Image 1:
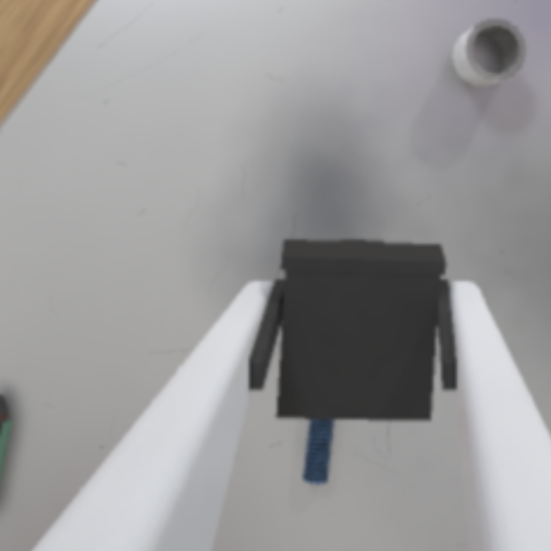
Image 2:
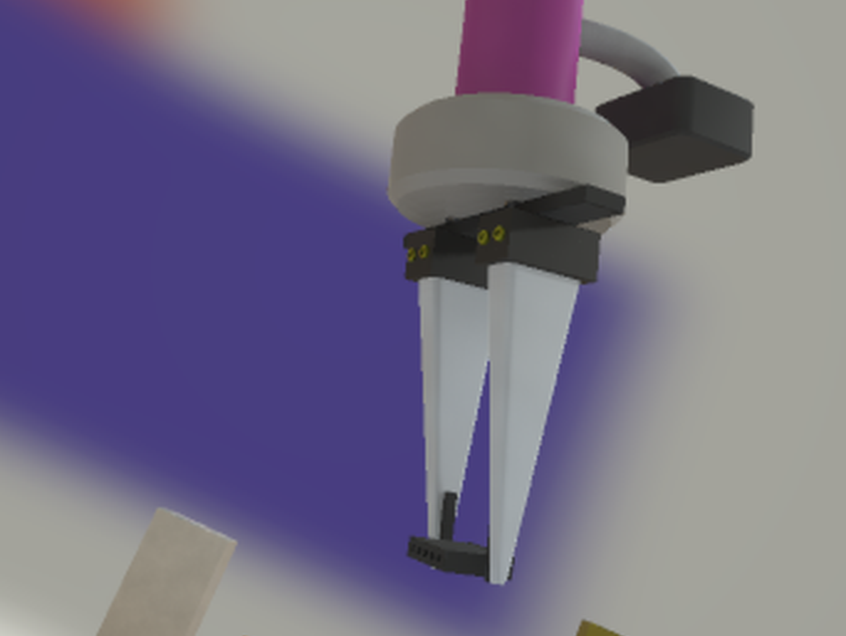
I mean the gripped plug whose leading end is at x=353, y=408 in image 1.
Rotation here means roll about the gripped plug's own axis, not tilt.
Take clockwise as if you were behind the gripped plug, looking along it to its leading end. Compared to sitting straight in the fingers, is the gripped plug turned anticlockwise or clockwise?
Anticlockwise

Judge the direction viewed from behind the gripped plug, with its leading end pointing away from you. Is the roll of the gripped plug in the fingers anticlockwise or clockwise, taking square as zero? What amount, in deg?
5° anticlockwise
